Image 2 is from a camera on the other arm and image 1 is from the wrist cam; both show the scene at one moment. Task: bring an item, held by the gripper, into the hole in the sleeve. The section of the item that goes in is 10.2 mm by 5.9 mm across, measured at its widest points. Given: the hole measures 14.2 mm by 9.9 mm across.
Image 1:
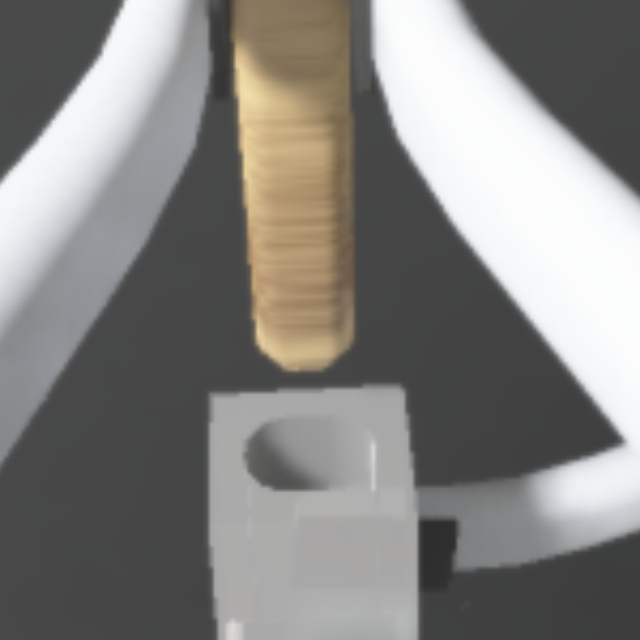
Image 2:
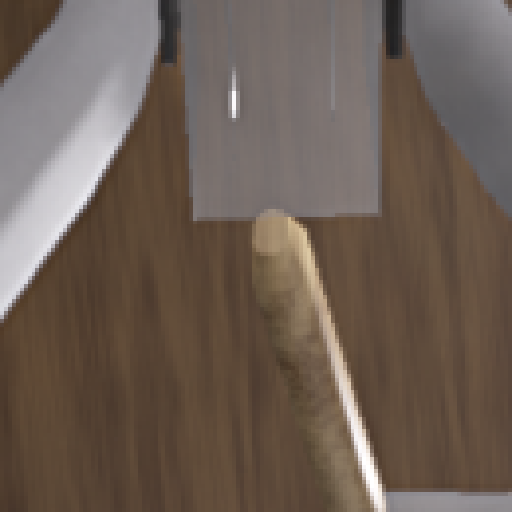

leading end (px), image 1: (306, 354)
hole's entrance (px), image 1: (309, 452)
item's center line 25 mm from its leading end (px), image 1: (299, 205)
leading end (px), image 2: (271, 231)
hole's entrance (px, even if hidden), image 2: (284, 136)
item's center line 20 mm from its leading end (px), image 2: (312, 364)
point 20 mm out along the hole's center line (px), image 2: (288, 282)
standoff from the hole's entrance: 13 mm
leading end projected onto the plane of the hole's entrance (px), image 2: (268, 137)
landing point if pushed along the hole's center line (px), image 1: (310, 440)

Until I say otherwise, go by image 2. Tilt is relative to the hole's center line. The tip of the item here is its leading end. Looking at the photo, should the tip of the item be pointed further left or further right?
It should be pointed further right.

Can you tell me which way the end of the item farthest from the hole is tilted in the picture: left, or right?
Right

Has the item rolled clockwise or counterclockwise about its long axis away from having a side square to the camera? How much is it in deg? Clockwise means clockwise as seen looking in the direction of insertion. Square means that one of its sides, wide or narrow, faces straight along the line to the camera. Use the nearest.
12 degrees counterclockwise

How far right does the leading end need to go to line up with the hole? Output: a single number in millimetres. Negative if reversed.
+2

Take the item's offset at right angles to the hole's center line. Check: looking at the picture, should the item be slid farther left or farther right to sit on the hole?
Farther right
